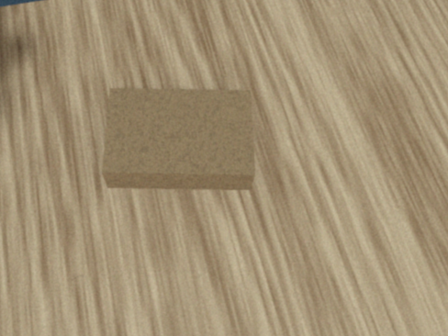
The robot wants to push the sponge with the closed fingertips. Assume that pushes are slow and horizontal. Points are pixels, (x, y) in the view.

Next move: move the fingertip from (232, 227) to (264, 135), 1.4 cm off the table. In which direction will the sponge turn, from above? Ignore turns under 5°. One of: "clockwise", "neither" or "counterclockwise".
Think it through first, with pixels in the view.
In the view, it goes mostly up.
The center of mass is at (179, 138).
The push's line passes right of the center of mass.
Pushing up, right of the center of mass, turns it counterclockwise.
Answer: counterclockwise
